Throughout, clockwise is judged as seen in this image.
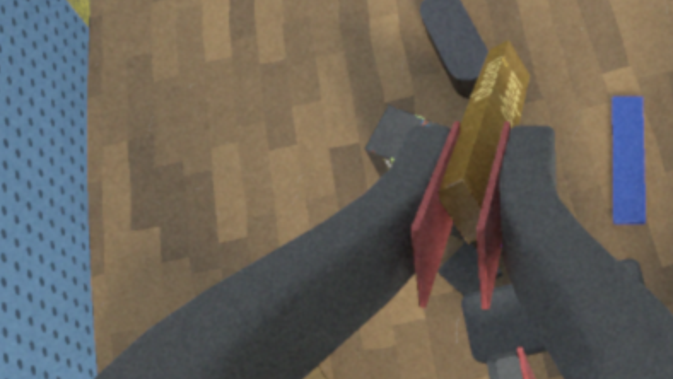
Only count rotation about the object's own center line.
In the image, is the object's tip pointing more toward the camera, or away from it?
away
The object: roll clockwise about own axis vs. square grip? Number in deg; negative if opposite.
-28
